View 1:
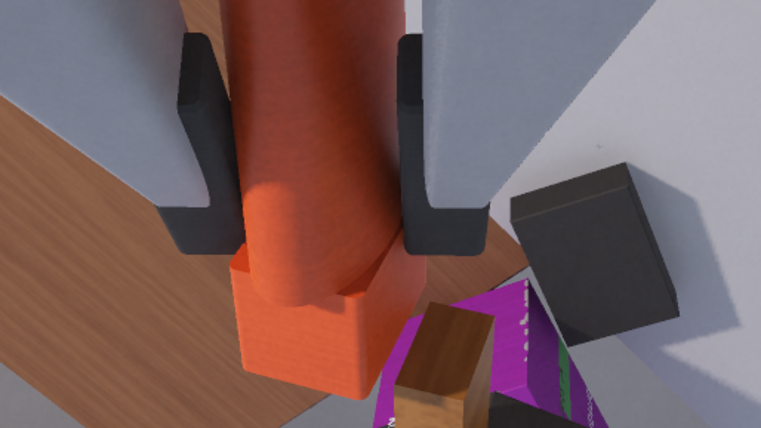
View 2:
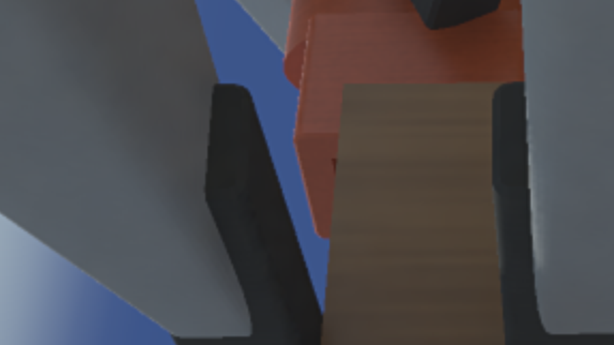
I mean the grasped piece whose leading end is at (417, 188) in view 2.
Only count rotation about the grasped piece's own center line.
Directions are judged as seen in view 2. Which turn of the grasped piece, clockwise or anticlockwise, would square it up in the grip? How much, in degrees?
Clockwise, 19°
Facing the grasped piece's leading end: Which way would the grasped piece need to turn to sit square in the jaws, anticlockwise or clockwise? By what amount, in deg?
Clockwise, 19°
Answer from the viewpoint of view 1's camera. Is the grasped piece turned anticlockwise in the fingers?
No
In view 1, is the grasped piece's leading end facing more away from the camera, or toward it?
Away
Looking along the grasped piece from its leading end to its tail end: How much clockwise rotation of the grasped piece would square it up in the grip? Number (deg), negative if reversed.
19
